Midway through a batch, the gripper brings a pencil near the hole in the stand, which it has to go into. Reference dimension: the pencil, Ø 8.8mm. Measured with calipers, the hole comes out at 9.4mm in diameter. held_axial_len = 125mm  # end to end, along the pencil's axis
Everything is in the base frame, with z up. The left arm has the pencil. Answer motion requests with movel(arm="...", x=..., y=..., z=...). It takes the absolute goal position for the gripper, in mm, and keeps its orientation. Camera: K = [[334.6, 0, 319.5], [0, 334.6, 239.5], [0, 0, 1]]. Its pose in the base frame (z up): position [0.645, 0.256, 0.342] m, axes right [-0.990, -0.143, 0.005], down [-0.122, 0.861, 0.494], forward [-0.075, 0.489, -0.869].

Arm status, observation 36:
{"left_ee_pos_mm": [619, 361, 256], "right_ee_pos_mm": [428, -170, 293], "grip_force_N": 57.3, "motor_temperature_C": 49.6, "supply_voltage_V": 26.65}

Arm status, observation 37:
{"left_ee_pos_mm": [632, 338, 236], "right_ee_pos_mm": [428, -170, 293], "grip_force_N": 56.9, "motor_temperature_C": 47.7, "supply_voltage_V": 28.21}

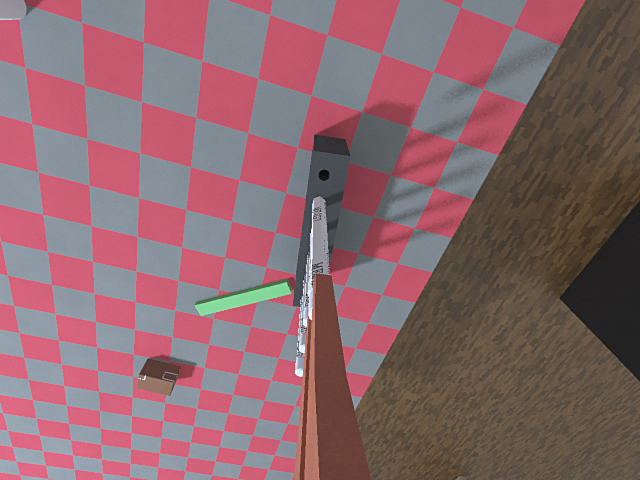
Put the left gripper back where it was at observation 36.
movel(arm="left", x=619, y=361, z=256)
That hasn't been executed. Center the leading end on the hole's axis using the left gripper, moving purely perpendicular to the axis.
movel(arm="left", x=628, y=337, z=236)
